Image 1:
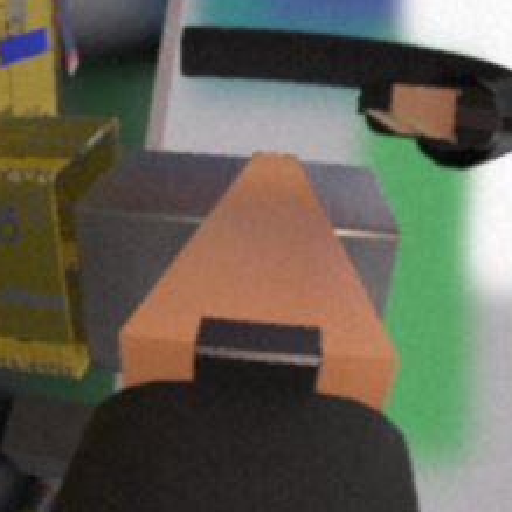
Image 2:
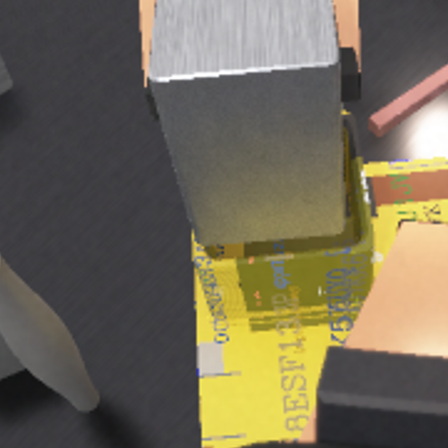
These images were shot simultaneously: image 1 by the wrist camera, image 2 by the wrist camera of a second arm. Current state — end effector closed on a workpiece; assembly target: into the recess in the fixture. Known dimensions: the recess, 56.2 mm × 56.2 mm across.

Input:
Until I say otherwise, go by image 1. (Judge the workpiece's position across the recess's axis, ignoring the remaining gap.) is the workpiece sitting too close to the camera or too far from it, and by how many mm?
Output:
too far from the camera, 2 mm
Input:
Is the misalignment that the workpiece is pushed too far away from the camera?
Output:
Yes
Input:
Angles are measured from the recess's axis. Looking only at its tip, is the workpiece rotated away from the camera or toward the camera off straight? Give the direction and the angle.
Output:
Away from the camera, 2°
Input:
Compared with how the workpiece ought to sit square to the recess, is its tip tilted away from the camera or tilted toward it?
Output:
Away from the camera
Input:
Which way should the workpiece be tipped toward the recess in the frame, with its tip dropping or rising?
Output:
dropping
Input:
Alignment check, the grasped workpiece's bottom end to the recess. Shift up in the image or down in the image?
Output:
Up
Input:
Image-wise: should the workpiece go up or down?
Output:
Up
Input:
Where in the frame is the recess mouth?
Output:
[97, 239]
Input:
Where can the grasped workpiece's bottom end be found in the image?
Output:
[107, 249]
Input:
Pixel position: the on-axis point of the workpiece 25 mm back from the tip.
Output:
[186, 257]
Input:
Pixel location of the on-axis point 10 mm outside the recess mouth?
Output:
[128, 241]
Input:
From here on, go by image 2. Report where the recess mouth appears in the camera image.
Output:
[278, 184]
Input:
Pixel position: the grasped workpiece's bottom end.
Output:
[267, 181]
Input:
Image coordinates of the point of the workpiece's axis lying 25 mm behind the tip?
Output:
[260, 136]
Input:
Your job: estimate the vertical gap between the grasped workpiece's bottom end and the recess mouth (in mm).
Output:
3
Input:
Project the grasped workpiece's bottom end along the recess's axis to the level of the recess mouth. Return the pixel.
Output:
[268, 186]
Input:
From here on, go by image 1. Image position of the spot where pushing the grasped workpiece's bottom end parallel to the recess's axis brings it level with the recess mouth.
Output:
[98, 249]
